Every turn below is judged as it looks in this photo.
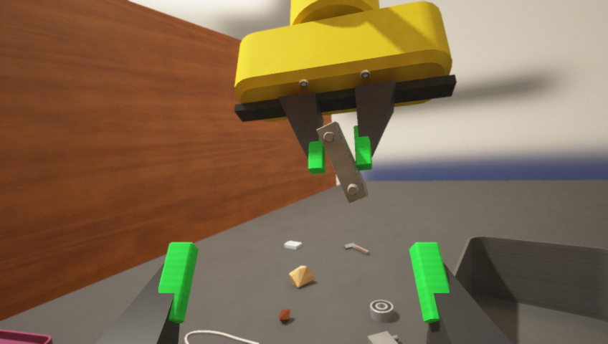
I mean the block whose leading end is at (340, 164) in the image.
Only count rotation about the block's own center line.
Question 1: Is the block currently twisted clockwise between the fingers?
No
